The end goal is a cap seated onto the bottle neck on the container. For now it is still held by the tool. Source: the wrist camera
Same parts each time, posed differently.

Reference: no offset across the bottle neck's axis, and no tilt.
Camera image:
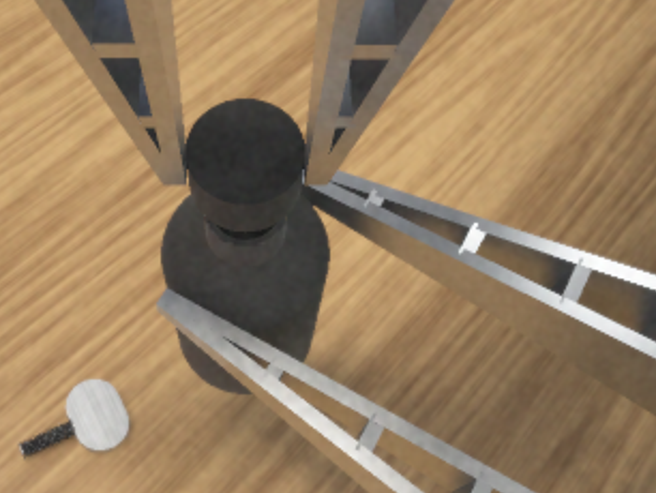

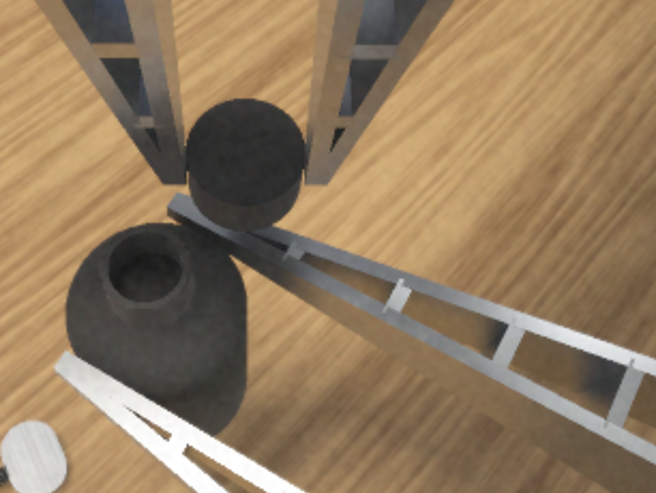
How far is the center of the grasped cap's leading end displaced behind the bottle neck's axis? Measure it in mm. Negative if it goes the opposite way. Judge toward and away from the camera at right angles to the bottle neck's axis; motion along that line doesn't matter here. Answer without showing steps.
11.9
